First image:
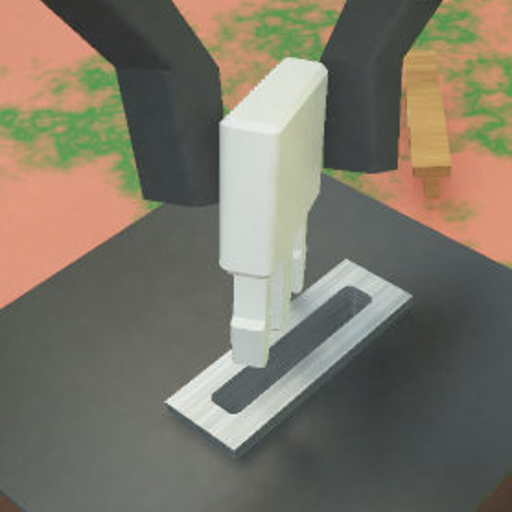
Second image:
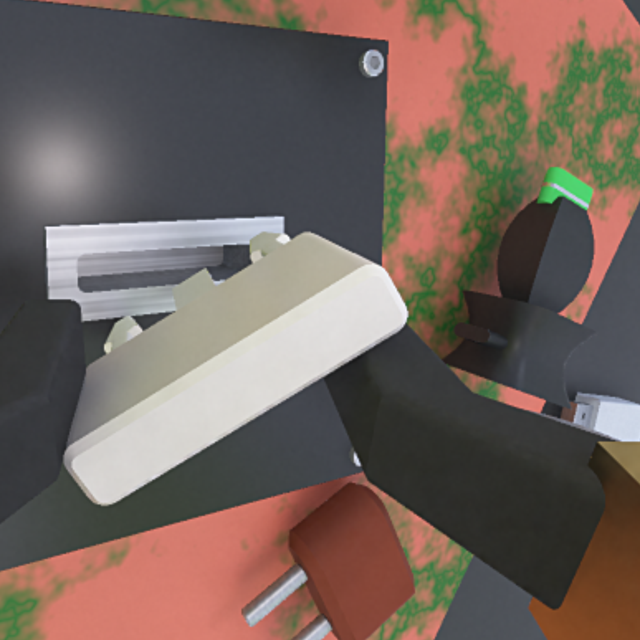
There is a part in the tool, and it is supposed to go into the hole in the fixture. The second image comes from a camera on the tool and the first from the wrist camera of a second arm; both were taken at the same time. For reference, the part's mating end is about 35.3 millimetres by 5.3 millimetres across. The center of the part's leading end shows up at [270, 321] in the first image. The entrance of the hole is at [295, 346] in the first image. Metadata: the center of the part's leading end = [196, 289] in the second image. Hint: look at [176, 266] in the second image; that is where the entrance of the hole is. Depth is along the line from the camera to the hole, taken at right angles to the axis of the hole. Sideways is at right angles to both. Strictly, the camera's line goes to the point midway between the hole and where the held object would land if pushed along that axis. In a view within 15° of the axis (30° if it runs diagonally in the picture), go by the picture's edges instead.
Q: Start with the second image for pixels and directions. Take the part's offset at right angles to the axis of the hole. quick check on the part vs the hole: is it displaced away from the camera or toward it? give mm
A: away from the camera, 3.0 mm
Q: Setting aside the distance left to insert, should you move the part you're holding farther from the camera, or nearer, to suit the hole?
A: Nearer
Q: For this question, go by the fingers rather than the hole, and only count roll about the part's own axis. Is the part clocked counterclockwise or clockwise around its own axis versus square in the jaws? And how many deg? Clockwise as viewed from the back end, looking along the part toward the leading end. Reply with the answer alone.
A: 31.9° counterclockwise
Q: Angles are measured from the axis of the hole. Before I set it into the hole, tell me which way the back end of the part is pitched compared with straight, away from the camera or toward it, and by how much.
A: Toward the camera by 15.0°
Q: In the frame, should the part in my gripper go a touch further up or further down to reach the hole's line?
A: up
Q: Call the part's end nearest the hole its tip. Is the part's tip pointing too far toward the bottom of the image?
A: No
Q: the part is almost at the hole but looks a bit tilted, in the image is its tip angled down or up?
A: its tip is angled up.
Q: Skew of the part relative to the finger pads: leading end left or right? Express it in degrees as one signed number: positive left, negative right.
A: 3.7
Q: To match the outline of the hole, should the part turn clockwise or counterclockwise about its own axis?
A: clockwise
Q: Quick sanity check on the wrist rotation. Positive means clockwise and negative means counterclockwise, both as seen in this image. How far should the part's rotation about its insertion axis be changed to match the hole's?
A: 31.9°
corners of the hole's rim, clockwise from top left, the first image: [206, 398], [348, 283], [375, 298], [234, 417]
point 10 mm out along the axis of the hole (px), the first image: [288, 305]
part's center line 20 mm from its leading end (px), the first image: [275, 212]
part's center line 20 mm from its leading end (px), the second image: [211, 327]
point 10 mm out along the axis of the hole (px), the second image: [198, 274]
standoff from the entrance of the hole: 5.3 mm
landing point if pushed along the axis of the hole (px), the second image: [184, 284]
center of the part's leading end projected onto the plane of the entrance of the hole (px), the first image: [274, 342]
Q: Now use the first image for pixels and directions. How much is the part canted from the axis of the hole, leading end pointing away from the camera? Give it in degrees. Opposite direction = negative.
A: -14.8
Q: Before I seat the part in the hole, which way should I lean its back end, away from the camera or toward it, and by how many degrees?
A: Toward the camera, by 14.8 degrees.
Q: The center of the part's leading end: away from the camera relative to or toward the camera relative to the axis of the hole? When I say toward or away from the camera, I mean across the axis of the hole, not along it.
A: away
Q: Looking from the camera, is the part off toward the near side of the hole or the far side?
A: Far side
